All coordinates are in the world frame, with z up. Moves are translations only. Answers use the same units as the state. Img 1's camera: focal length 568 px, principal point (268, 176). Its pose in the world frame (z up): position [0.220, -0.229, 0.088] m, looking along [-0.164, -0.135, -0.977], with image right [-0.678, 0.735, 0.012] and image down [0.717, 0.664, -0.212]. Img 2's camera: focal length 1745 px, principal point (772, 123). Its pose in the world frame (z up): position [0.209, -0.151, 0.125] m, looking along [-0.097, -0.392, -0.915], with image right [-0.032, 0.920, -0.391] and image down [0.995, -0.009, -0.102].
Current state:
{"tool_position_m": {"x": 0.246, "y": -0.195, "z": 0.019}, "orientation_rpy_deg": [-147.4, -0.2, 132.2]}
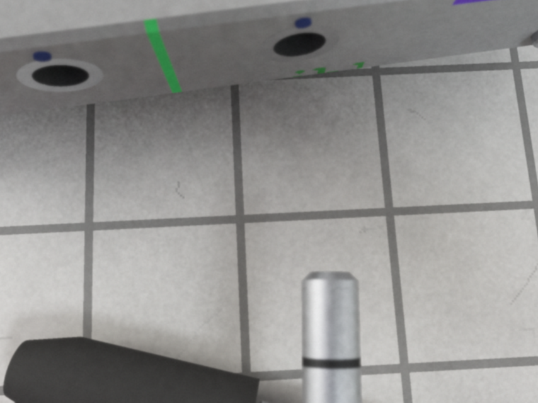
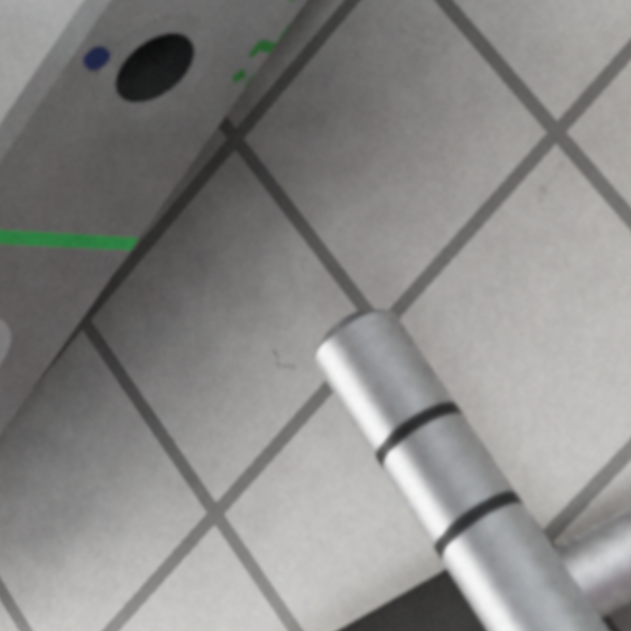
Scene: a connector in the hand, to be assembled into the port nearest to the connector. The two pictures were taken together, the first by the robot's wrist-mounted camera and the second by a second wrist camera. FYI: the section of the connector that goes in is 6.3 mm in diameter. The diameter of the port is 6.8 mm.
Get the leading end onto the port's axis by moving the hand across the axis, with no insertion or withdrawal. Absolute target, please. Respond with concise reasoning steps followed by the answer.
Now at {"x": 0.246, "y": -0.195, "z": 0.019}
Move by {"x": -0.001, "y": 0.001, "z": -0.003}
x: 0.246 - 0.001 = 0.245
y: -0.195 + 0.001 = -0.194
z: 0.019 - 0.003 = 0.016
Final answer: {"x": 0.245, "y": -0.194, "z": 0.016}
